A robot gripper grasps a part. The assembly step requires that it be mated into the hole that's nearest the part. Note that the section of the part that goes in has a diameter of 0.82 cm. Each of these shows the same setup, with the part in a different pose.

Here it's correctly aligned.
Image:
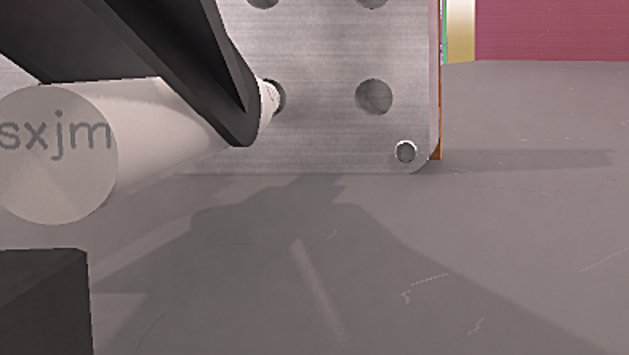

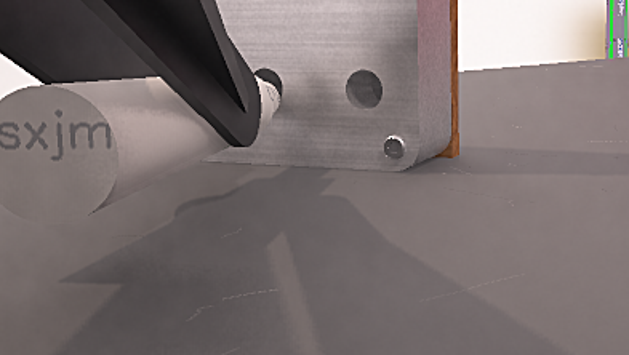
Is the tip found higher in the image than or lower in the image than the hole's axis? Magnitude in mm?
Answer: Lower, 2.5 mm
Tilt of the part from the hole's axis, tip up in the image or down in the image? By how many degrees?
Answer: Up, 2 degrees
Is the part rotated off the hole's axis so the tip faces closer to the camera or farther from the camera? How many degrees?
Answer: Farther, 15 degrees

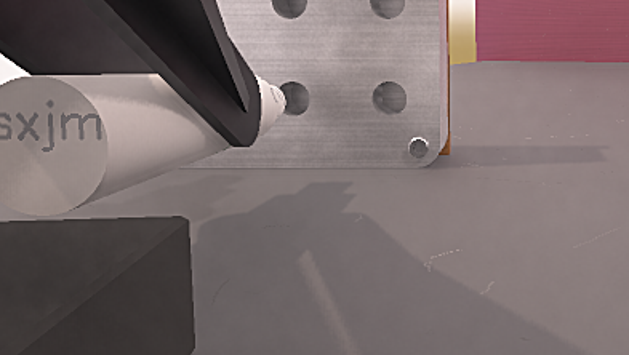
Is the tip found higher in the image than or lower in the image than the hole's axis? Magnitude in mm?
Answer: Higher, 0.9 mm
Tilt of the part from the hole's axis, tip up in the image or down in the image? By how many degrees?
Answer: Down, 2 degrees
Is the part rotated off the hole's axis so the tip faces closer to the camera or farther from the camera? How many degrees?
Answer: Closer, 1 degree

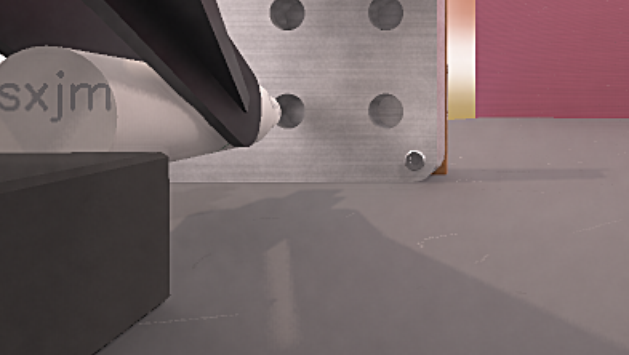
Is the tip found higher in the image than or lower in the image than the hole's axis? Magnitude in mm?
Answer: 0.0 mm
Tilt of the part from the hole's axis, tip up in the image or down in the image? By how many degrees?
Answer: Down, 1 degree
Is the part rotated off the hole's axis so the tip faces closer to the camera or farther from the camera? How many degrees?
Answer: 0 degrees

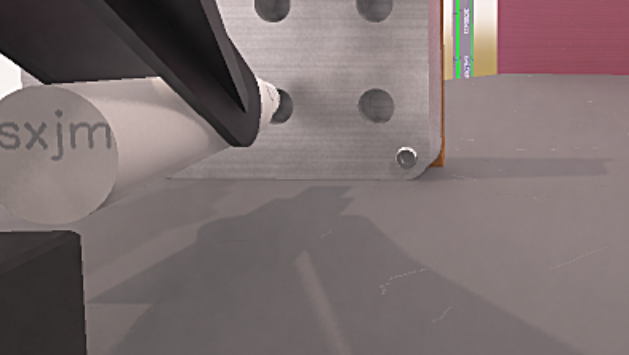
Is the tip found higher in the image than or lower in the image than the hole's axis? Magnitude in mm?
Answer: Higher, 2.3 mm
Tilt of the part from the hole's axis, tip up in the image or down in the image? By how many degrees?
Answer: Up, 2 degrees
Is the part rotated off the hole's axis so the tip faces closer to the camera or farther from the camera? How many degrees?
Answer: Farther, 2 degrees

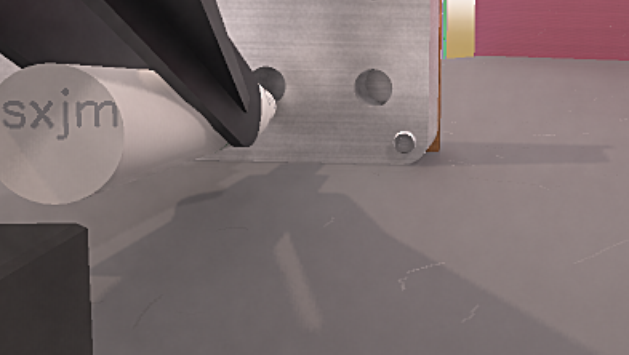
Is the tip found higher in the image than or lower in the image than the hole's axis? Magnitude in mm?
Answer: Lower, 4.1 mm
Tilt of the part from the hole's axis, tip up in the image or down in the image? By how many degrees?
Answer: Down, 3 degrees
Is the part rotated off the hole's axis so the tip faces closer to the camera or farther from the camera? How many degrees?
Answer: Farther, 2 degrees

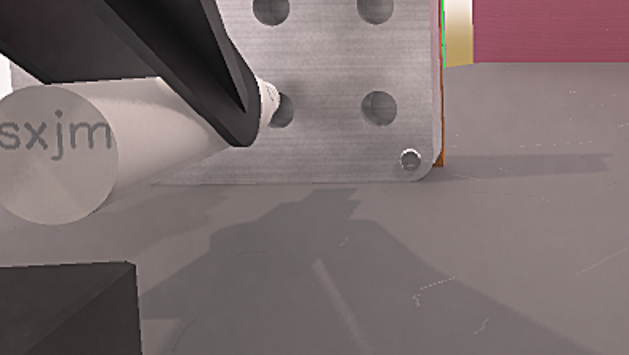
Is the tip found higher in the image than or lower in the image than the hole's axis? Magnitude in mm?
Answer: Higher, 3.6 mm
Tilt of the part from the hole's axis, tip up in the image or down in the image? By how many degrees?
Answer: 0 degrees
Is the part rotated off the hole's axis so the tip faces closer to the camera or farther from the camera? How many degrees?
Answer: 0 degrees

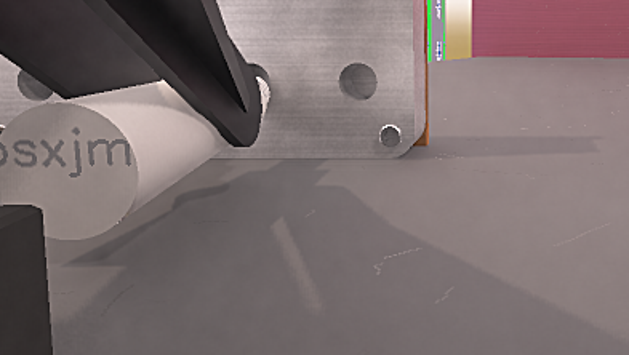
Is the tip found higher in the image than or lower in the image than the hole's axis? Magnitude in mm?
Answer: Lower, 2.5 mm
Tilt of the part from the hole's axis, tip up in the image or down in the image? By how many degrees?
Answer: Up, 3 degrees
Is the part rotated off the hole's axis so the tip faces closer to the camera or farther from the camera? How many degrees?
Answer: Farther, 3 degrees
